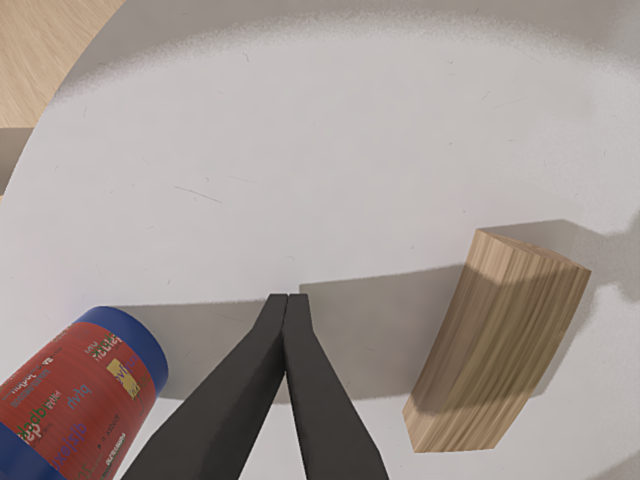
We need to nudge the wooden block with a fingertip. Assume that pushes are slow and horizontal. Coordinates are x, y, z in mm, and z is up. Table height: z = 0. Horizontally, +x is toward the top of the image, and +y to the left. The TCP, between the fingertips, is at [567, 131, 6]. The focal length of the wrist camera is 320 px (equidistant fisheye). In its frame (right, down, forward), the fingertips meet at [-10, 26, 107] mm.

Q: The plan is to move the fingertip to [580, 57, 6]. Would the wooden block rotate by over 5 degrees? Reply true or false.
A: true

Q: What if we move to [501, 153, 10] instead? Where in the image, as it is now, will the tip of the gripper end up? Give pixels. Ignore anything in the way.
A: [247, 443]
